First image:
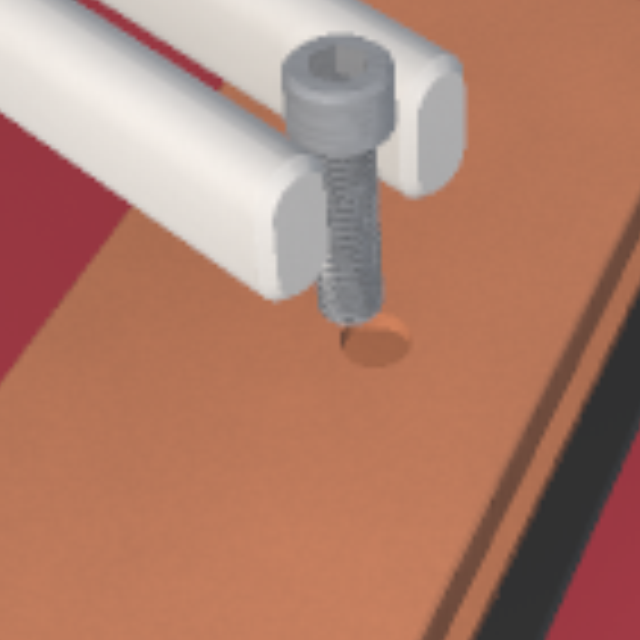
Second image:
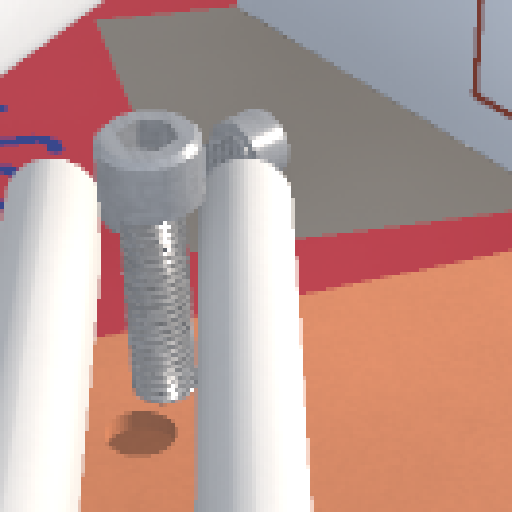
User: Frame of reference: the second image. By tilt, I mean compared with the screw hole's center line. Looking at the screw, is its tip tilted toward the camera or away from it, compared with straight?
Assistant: away
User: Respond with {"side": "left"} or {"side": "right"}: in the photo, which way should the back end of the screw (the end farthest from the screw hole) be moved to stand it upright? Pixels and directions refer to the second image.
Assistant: {"side": "right"}
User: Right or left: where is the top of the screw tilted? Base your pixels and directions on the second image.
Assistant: left
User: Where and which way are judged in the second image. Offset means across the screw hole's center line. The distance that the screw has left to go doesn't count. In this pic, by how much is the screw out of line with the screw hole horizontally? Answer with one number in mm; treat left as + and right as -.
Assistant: -2.2 mm
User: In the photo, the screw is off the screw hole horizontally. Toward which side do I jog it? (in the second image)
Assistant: The left side
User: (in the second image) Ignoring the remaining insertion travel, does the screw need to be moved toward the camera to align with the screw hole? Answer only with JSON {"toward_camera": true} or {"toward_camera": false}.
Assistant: {"toward_camera": false}
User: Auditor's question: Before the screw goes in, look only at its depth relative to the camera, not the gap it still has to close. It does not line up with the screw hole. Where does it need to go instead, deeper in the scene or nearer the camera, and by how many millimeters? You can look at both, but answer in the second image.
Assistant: Deeper in the scene, 0.8 mm
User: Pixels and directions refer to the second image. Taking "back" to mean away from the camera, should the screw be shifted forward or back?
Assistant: back
